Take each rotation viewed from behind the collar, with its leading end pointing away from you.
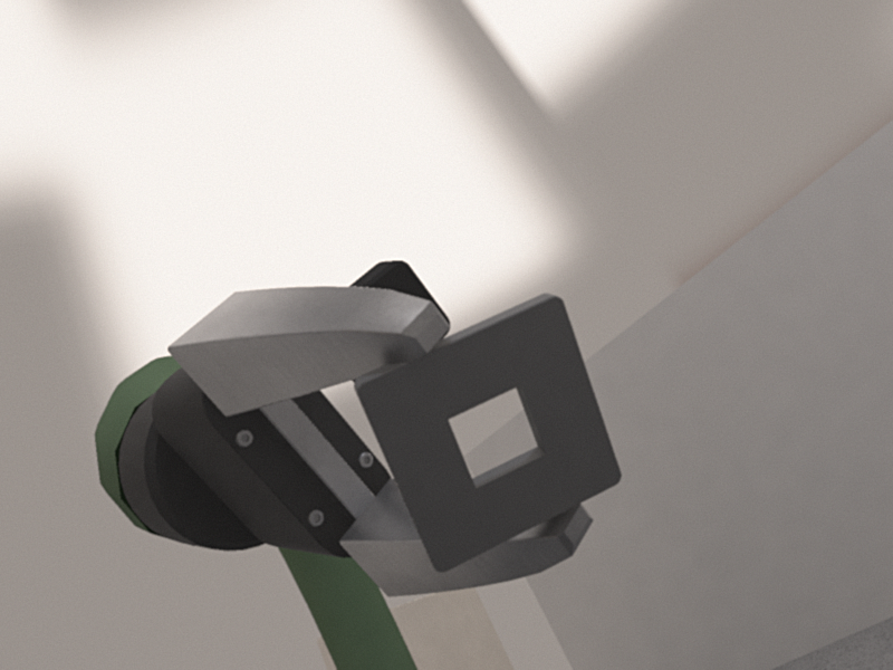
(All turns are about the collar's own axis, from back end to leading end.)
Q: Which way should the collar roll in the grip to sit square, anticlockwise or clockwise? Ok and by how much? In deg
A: 15° clockwise

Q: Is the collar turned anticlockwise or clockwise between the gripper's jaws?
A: Anticlockwise
